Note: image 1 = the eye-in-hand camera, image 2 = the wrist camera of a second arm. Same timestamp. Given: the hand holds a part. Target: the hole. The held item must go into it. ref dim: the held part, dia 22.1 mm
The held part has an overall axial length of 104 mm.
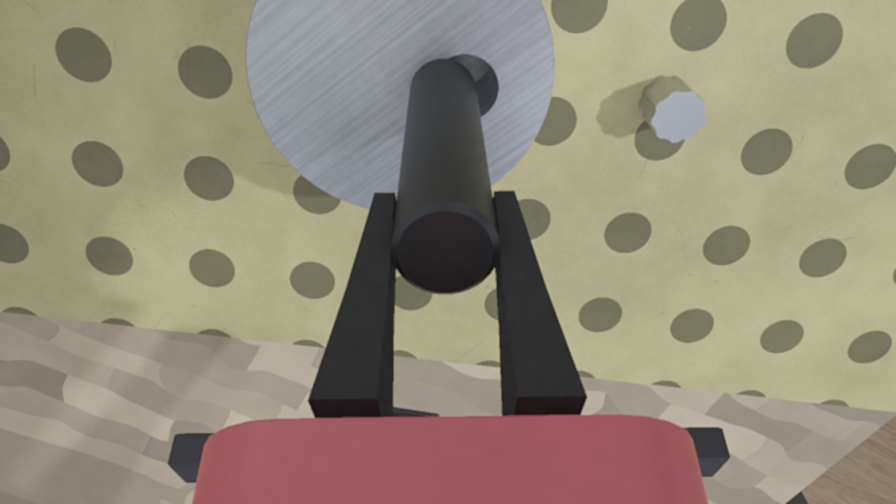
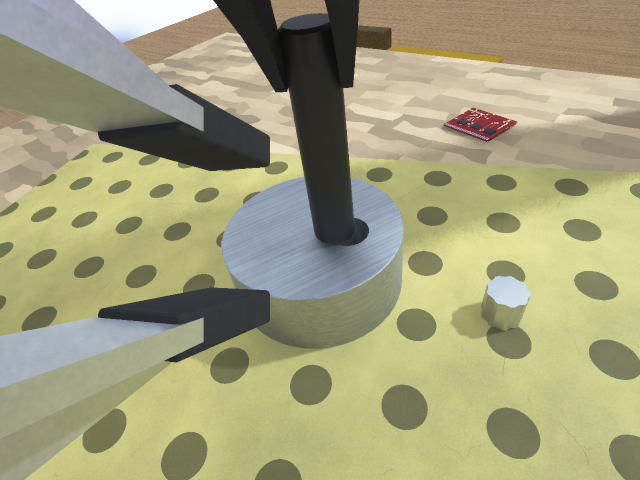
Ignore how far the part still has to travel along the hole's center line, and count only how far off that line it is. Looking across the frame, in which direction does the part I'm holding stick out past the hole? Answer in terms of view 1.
To the left.

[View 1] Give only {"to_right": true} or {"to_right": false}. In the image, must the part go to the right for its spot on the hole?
{"to_right": true}
